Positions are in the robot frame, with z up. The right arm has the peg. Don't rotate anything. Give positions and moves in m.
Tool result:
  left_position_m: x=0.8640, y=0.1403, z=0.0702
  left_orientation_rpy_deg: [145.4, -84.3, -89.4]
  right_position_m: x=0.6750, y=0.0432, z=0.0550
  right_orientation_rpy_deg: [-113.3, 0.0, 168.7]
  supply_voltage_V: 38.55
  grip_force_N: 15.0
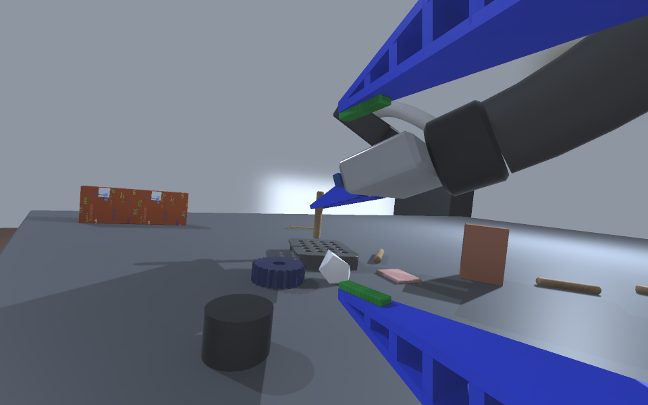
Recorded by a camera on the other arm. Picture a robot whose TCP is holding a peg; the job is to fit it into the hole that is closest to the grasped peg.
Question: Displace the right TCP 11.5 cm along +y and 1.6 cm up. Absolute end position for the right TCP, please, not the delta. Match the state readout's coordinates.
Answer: x=0.6750, y=0.1582, z=0.0710
